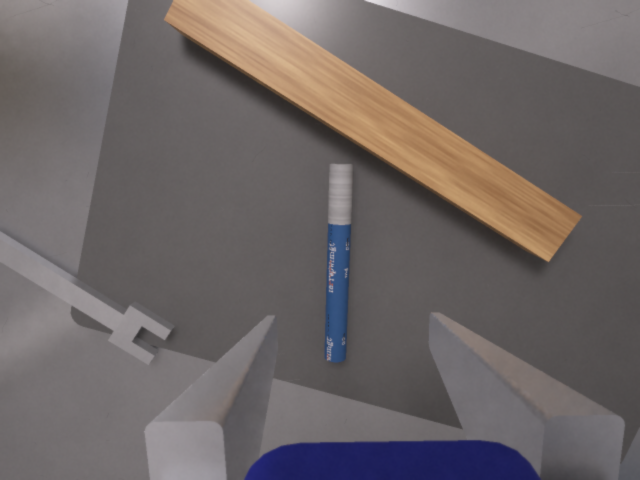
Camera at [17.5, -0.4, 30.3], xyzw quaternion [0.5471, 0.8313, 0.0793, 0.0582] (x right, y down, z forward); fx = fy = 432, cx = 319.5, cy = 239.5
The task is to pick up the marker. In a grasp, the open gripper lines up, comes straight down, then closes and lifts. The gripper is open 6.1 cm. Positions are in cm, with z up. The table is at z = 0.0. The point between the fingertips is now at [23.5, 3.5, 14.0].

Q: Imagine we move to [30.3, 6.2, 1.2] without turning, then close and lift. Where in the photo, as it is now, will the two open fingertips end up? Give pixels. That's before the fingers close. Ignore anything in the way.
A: [295, 356] and [379, 355]

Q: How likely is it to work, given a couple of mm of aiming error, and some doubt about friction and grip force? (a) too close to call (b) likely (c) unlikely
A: a

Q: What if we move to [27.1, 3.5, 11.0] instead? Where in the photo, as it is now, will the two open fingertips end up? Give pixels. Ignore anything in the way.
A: [255, 371] and [381, 369]

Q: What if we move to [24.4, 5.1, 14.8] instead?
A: [304, 377] and [461, 374]
